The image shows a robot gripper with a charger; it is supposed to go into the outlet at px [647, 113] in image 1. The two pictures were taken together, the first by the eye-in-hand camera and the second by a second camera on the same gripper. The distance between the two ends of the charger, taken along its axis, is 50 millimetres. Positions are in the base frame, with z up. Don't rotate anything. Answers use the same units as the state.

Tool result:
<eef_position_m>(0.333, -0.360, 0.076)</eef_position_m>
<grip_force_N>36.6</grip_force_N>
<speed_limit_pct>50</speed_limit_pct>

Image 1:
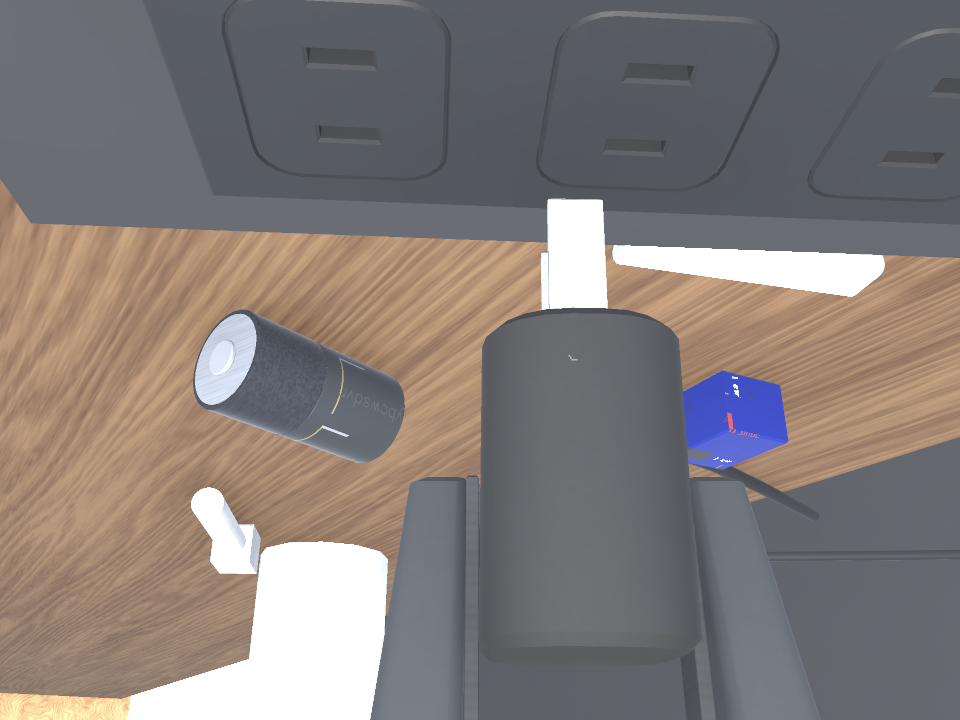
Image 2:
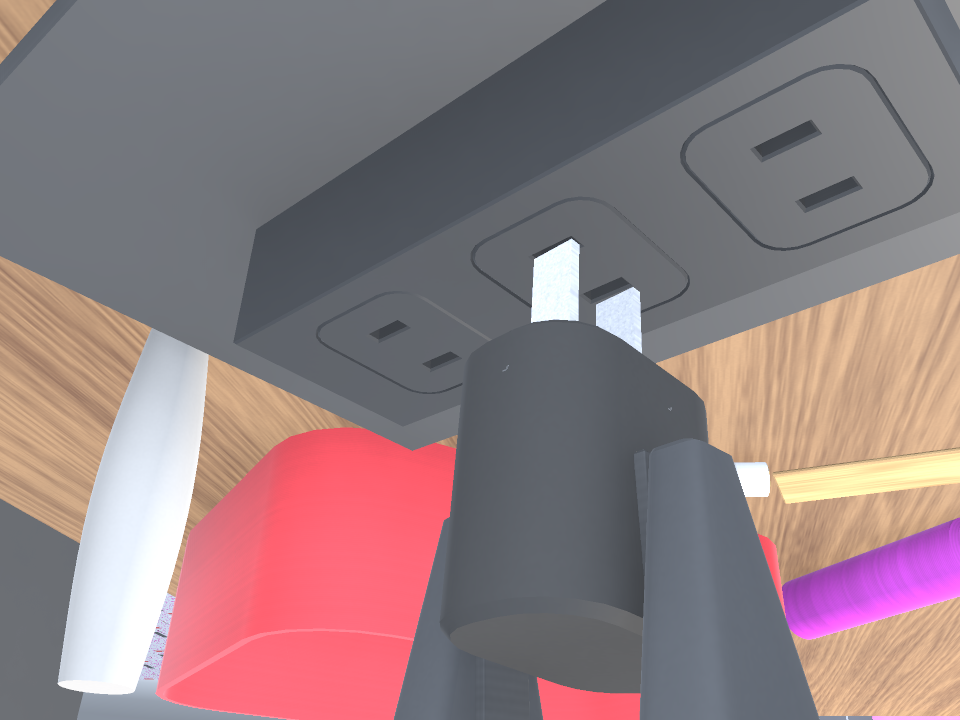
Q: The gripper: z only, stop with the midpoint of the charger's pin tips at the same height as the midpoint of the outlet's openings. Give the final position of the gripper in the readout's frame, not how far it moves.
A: (0.333, -0.360, 0.066)

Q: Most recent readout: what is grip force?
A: 36.6 N

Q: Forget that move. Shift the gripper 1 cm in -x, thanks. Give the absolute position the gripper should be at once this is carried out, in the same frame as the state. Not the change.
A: (0.323, -0.360, 0.076)
